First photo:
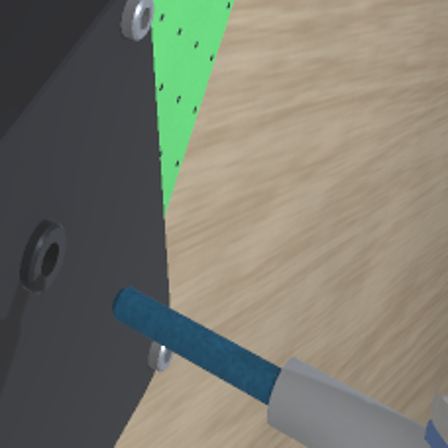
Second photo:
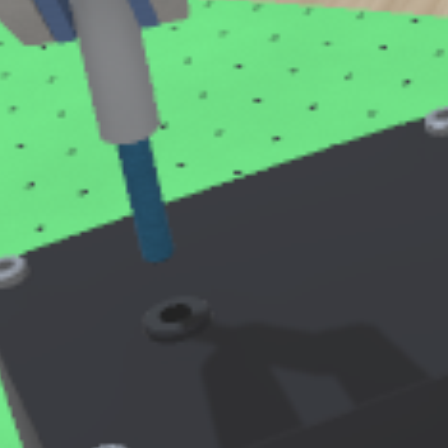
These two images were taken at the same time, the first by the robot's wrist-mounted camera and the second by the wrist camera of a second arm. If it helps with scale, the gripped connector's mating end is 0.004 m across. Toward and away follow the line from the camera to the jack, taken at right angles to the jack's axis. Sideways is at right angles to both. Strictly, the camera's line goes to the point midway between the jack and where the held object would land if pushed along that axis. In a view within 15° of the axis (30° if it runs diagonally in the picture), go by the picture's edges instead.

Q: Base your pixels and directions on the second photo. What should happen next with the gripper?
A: Tilt the gripped connector's tail end 3° further from the camera, pivoting on its tip. Shift the gripped connector 0.11 cm further from the camera. Then guide it straight in.

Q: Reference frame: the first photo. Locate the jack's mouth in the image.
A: (49, 259)

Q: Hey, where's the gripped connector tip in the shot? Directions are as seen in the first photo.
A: (118, 300)

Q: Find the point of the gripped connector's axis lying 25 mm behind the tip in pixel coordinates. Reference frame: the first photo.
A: (355, 431)

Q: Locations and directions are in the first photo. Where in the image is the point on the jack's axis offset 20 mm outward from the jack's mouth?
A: (220, 343)

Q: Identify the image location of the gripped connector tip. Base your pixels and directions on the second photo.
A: (159, 256)

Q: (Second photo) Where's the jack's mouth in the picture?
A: (175, 313)

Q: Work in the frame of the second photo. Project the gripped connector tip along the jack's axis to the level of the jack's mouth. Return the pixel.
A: (175, 318)

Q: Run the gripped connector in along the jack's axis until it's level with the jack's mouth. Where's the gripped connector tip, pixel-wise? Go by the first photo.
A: (45, 264)
